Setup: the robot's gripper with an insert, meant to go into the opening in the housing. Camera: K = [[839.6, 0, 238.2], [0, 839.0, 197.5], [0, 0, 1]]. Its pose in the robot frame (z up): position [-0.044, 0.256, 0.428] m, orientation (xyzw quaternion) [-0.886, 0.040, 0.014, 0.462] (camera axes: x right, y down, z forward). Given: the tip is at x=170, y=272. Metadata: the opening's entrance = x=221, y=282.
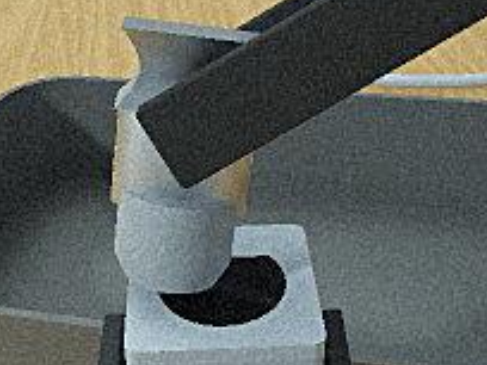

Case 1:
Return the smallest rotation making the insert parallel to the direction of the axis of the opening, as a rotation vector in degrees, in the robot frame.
[15, -9, -1]
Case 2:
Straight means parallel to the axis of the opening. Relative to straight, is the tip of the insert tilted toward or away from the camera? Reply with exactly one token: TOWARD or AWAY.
TOWARD
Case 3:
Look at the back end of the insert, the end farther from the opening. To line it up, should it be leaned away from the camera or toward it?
Toward it
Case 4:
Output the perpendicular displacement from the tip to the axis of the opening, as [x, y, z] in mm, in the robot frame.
[8.8, -0.4, -0.5]
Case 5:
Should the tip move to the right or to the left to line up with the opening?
Right
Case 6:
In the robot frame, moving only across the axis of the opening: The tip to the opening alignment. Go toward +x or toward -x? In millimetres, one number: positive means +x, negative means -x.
+8.8
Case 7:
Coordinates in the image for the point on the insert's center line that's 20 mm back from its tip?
x=183, y=163
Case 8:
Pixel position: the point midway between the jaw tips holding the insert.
x=159, y=137
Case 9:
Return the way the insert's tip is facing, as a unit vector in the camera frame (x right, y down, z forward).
[-0.13, 0.94, 0.33]
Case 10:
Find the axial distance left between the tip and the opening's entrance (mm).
2.3
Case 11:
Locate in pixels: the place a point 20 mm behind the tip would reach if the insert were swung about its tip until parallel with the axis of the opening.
x=164, y=175
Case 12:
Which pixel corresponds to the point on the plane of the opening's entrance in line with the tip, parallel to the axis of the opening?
x=171, y=282
